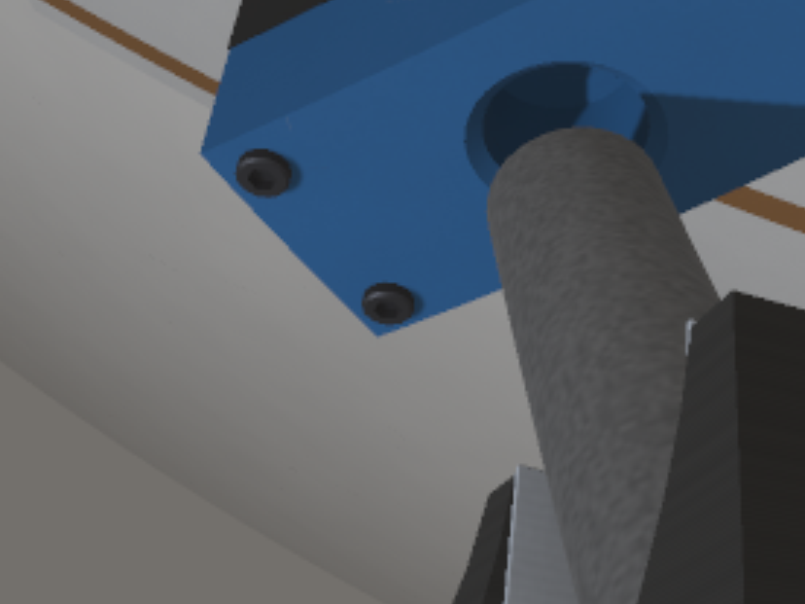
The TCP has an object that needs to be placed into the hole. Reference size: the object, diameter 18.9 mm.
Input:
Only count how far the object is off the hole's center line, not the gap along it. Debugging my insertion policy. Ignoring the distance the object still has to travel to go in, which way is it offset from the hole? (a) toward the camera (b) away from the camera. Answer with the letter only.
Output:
a
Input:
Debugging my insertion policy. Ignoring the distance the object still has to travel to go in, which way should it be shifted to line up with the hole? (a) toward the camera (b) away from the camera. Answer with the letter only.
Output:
b
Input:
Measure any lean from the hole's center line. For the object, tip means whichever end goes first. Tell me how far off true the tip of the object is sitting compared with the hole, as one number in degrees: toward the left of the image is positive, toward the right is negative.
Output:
7.7°
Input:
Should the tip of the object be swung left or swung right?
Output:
It should be swung right.
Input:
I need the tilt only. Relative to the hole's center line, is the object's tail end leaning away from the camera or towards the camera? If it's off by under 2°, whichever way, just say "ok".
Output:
Towards
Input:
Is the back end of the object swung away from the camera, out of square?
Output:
No
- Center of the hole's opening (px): (566, 140)
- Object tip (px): (575, 205)
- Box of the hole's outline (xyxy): [482, 75, 650, 200]
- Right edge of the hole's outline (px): (651, 135)
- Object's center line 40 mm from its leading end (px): (658, 439)
